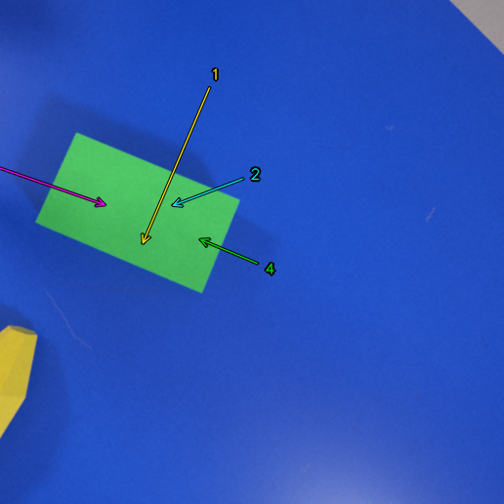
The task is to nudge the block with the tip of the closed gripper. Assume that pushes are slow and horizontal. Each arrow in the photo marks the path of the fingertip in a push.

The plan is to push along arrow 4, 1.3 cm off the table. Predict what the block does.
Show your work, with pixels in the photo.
The push goes from (257, 263) to (200, 239).
In the photo, it goes mostly left.
The center of mass is at (139, 215).
The push's line passes through the center of mass.
Pushing left, through the center of mass, slides it with almost no turn.
Answer: It slides along with almost no turn.
